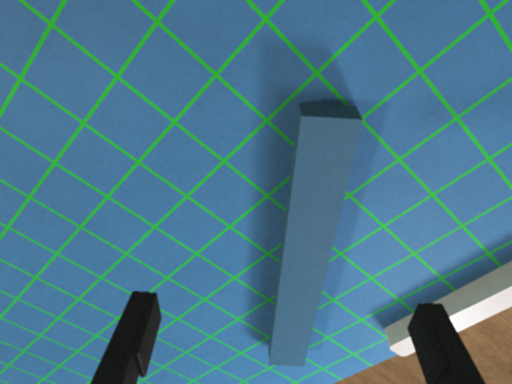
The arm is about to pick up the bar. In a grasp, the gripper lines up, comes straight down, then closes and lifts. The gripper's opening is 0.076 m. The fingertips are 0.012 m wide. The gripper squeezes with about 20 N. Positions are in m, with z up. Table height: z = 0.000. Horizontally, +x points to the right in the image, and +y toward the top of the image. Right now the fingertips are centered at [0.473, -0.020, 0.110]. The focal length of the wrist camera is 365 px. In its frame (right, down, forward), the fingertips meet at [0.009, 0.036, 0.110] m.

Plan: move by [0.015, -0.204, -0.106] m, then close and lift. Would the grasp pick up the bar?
Yes.

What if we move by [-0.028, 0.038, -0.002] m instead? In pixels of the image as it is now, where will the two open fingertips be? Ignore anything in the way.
[26, 199] and [334, 212]

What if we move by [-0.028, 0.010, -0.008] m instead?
[69, 260] and [317, 270]

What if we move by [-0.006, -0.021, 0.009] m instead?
[142, 370] and [384, 380]
